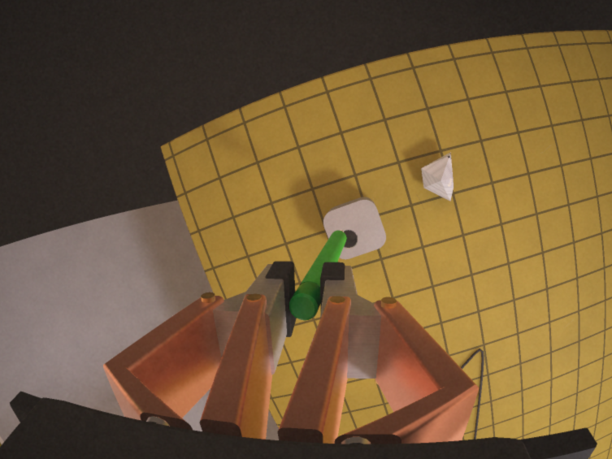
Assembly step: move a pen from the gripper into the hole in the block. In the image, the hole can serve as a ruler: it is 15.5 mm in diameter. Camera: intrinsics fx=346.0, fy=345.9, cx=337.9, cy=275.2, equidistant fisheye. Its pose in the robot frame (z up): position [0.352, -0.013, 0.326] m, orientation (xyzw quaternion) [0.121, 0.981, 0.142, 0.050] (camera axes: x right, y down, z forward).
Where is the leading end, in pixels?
[342, 230]
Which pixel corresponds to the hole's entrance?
[348, 239]
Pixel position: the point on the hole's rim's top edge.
[348, 230]
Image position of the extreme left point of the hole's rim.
[339, 238]
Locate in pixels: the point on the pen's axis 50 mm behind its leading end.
[334, 246]
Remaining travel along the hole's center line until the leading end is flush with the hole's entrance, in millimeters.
Unclear from nearly end-on: roughly 25 to 56 mm. A look from the side would help.
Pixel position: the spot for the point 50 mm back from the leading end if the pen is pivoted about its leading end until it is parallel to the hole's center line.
[338, 244]
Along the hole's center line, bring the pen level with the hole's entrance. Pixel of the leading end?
[344, 224]
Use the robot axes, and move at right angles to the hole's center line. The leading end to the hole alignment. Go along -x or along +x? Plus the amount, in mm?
0.0 mm
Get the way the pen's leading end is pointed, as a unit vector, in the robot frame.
[-0.06, -0.02, -1.00]
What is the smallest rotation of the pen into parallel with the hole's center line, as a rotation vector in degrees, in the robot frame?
[1, -3, 0]
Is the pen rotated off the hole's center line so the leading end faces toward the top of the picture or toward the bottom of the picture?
Up
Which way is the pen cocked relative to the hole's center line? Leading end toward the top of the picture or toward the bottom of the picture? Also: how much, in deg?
Up, 2°
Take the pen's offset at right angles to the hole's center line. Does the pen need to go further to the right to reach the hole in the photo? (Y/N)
Y
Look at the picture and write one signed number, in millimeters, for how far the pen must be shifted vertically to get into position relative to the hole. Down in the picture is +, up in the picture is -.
+12.9 mm
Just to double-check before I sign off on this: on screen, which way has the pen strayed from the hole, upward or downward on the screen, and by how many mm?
Upward, 12.9 mm
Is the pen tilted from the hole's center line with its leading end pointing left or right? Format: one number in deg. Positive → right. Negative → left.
3
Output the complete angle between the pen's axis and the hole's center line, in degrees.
3°
